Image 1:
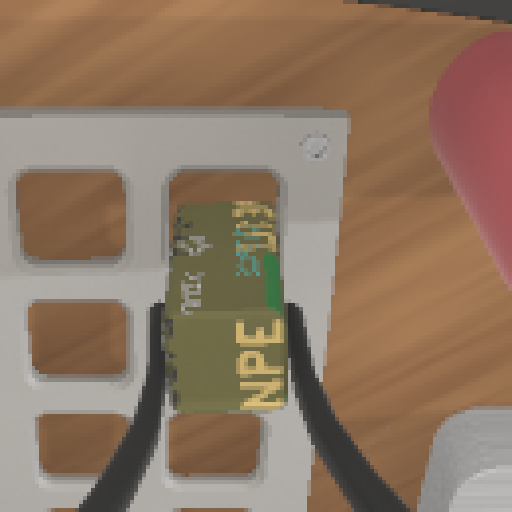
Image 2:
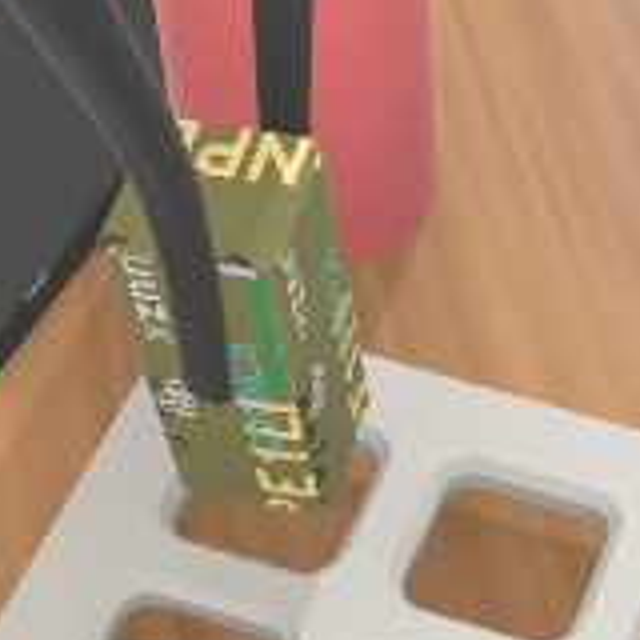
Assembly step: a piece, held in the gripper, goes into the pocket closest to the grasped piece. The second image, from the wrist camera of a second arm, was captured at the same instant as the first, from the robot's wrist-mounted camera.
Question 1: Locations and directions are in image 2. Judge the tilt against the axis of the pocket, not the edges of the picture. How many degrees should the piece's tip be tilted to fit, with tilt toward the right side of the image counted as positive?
-4.6°
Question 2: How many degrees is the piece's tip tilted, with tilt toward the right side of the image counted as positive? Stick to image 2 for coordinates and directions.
4.6°
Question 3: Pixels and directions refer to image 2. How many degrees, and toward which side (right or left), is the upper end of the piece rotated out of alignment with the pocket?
4.6° to the left
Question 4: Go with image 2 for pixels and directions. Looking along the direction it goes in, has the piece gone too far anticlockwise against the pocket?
Yes
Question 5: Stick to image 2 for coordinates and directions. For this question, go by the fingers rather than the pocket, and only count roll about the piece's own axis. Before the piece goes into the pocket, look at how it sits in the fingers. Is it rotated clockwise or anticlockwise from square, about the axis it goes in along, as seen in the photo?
It's rotated anticlockwise from square.
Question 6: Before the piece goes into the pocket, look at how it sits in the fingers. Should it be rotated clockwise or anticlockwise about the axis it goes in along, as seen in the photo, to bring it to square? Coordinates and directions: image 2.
It should be rotated clockwise.
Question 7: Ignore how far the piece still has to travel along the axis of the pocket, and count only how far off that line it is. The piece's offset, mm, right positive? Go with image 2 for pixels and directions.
0.7 mm
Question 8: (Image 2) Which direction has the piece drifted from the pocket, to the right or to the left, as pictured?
It has drifted to the right.
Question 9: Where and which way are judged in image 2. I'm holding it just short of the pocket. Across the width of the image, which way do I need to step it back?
To the left.
